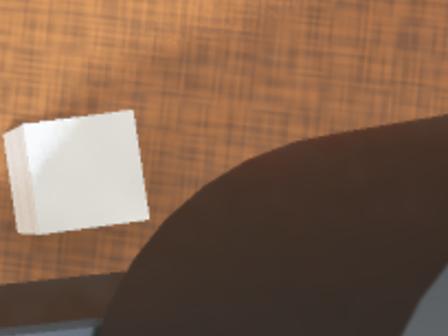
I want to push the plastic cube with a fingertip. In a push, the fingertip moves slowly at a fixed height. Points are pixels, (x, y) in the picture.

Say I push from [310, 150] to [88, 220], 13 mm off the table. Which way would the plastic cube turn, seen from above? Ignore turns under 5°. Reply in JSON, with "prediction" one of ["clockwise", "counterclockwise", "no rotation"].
{"prediction": "clockwise"}
